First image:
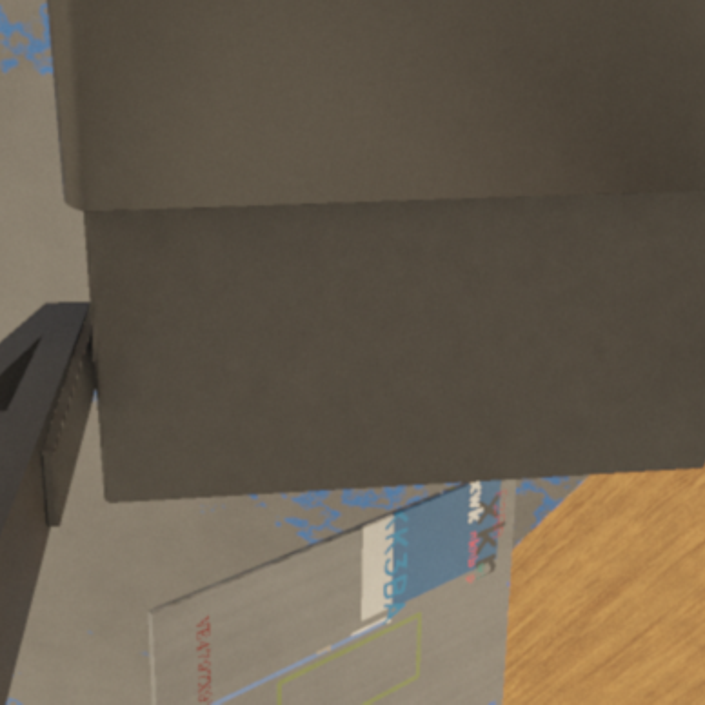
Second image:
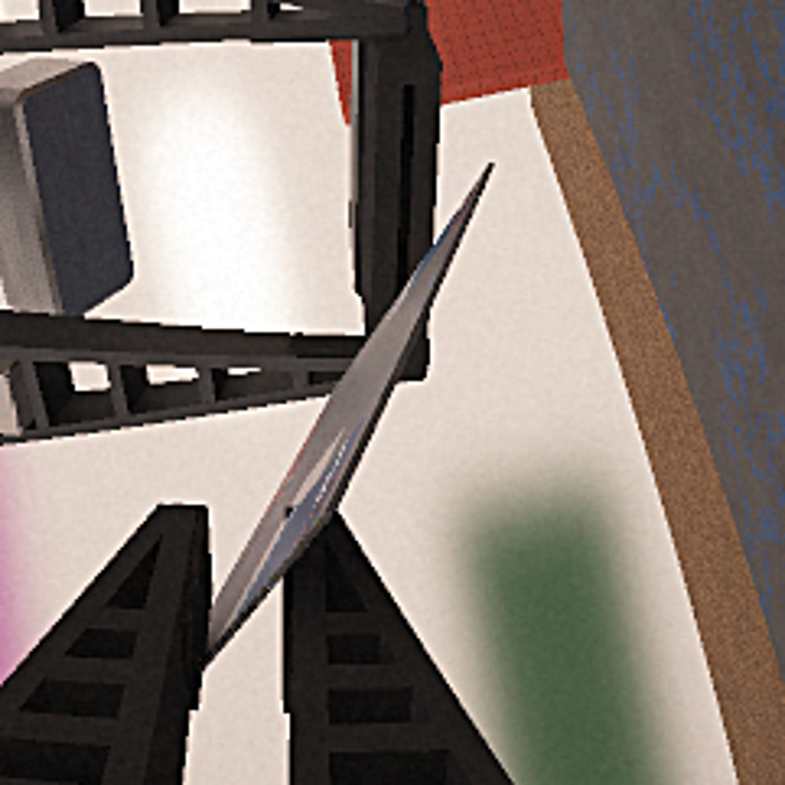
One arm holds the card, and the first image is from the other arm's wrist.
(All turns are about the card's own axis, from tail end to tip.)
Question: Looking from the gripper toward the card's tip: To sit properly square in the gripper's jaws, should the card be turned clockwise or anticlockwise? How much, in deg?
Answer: 27.8 deg anticlockwise
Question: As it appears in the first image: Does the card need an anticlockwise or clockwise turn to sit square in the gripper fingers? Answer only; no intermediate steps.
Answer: clockwise
